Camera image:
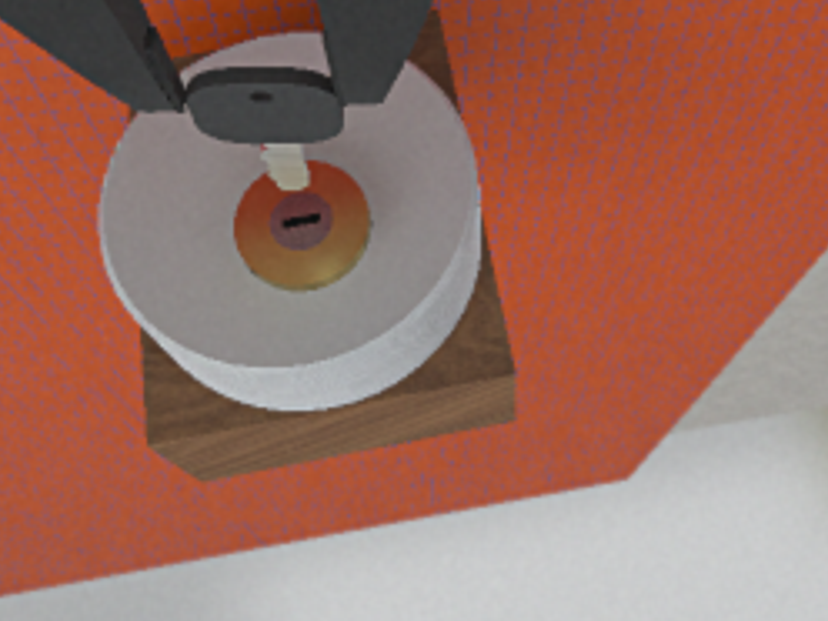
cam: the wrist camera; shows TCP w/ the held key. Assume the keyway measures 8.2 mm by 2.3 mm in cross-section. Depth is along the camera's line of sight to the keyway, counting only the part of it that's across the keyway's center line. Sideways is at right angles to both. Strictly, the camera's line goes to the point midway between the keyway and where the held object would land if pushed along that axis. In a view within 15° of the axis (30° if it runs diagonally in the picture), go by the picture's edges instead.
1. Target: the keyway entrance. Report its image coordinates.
[301, 220]
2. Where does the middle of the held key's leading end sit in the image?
[290, 186]
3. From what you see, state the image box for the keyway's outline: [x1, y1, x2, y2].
[281, 212, 320, 229]
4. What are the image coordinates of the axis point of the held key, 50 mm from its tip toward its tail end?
[258, 75]
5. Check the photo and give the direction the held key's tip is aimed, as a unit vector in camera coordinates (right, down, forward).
[-0.05, 0.34, 0.94]
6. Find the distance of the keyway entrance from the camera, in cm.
22.9 cm
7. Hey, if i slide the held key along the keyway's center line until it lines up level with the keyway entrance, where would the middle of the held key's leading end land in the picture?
[308, 225]
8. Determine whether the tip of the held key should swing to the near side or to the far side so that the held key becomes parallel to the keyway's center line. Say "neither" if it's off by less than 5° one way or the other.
Near side
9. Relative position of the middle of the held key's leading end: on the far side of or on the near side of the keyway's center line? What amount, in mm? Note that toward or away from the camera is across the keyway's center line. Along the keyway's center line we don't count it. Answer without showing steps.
Near side, 1.6 mm
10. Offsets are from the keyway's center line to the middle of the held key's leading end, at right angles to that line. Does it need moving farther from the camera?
Yes.
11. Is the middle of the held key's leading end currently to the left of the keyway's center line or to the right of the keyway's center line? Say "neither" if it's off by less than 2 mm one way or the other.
neither
